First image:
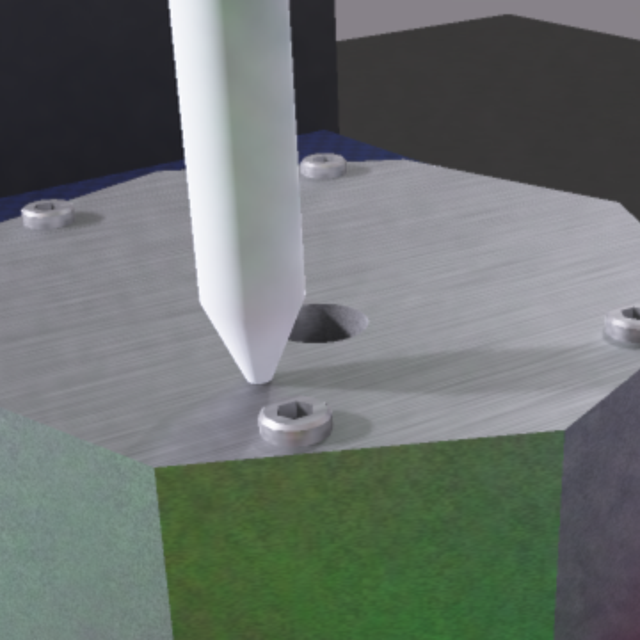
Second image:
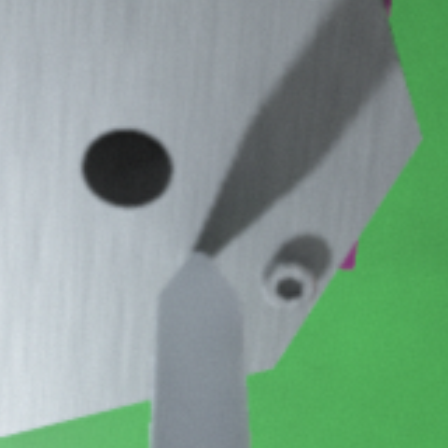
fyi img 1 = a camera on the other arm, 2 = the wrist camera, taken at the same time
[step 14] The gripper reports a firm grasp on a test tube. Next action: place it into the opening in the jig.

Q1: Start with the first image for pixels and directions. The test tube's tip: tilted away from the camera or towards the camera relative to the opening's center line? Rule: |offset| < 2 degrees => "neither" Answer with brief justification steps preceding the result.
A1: If it were straight, the test tube would be seen about 64° from end-on
It's seen about 61° from end-on
Its tail end leans 64 - 61 = 3° towards the camera, so its tip points away from the camera
=> Away
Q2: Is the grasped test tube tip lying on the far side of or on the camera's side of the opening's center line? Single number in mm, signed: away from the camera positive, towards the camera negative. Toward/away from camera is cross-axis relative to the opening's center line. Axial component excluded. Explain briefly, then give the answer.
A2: The first image: tip at (259, 377), opening at (318, 322)
The second image: tip at (198, 259), opening at (127, 168)
Let g be the gap along the axis, d the offset away from the first image's camera, and s the offset to the right in the first image
s ≈ -6.1 mm
In the first image it looks -5.0 mm out along the axis: 0.92 g + 0.4 d + 0.01 s = -5.0
In the second image it looks 9.9 mm across the axis (right is positive): -0.93 d + 0.36 s = 9.9
Solving: g = 0.3 mm, d = -13.0 mm
=> -13.0
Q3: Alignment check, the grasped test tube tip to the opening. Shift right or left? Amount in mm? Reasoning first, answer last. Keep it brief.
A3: Tip at (259, 377), opening at (318, 322)
Gap along the axis ≈ 0.2 mm
Pushed straight in, it lands at (259, 379)
Its miss has a component of 61.8 px left
Scale that way ≈ 10.1 px/mm
Offset = 61.8 / 10.1 = 6.1 mm
=> Right, 6.1 mm
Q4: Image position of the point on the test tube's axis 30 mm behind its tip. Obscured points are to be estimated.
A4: (234, 62)
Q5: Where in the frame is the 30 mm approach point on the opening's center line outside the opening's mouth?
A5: (306, 29)
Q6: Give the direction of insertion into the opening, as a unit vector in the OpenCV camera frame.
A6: [-0.01, 0.89, 0.45]
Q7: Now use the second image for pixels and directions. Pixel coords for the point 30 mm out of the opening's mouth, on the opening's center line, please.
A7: (96, 347)
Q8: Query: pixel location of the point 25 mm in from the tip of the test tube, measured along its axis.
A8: (199, 423)
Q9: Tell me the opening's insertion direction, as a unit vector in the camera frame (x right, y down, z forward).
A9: [0.02, -0.33, 0.94]
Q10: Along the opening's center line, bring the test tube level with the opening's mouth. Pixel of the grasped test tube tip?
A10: (198, 258)
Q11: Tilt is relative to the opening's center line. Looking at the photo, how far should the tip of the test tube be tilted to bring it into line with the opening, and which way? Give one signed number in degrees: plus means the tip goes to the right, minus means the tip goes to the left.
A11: 2°
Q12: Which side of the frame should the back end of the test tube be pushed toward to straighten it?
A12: Left
